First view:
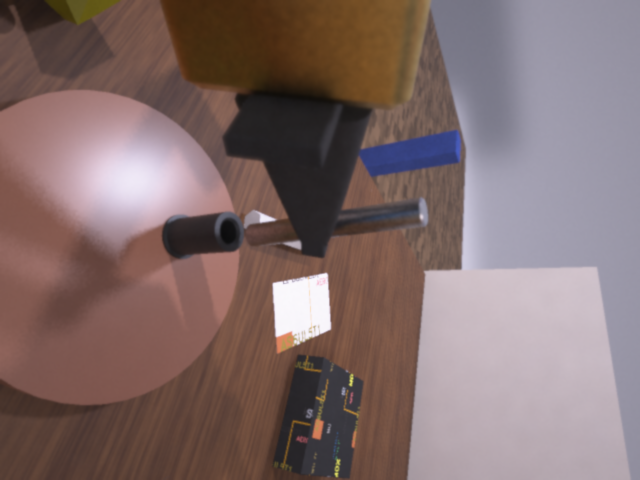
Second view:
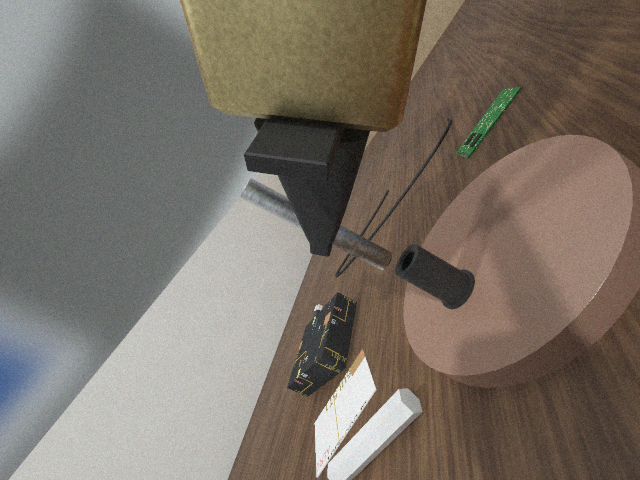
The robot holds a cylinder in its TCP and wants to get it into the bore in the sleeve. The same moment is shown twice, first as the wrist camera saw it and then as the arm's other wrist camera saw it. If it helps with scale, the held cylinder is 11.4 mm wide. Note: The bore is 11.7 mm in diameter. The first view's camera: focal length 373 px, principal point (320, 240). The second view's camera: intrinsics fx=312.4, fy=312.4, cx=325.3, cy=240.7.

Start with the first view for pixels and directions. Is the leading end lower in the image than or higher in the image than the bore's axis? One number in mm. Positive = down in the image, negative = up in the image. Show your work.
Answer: Leading end at (251, 235), bore at (230, 231)
Gap along the axis ≈ 8.2 mm
Pushed straight in, it lands at (239, 236)
Its miss has a component of 5.7 px down in the image
Scale that way ≈ 2.01 px/mm
Offset = 5.7 / 2.01 = 2.8 mm
Final answer: 2.8
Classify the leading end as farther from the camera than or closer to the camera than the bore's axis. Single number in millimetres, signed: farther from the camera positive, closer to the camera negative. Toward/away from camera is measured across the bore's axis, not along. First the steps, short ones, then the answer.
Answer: The first view: leading end at (251, 235), bore at (230, 231)
The second view: leading end at (386, 261), bore at (406, 259)
Let g be the gap along the axis, d the offset away from the first view's camera, and s the offset downward in the first view
s ≈ 2.8 mm
In the first view it looks 10.1 mm out along the axis: 0.73 g + 0.69 d - 0.01 s = 10.1
In the second view it looks 6.1 mm across the axis (down is positive): 1.0 d = 6.1
Solving: g = 8.1 mm, d = 6.1 mm
Final answer: 6.1
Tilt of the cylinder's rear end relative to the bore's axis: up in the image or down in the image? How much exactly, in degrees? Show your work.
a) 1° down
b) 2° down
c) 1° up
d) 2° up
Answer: Leading end at (251, 235)
50 mm back along its center line: (343, 222)
If it were straight, that would be at (342, 227)
The difference has a component of 4.2 px up in the image
At about 2.34 px/mm, that's 4.2 / 2.34 = 1.8 mm
Its rear end leans asin(1.8 / 50) = 2° that way, so its leading end points down in the image
Final answer: d
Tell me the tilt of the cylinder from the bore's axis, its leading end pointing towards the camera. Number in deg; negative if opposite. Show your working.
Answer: If it were straight, the cylinder would be seen about 50° from end-on
It's seen about 51° from end-on
Its rear end leans 51 - 50 = 1° farther from the camera, so its leading end points closer to the camera
Final answer: 1
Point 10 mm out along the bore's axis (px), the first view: (245, 230)
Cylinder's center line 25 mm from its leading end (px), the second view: (347, 241)
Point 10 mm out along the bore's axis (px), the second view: (391, 251)
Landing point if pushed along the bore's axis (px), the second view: (398, 268)
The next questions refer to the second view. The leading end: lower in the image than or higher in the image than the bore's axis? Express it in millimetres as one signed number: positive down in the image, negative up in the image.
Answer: 6.1
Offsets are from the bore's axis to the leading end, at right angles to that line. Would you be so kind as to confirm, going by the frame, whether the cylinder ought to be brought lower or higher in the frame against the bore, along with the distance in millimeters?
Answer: Higher, 6.1 mm
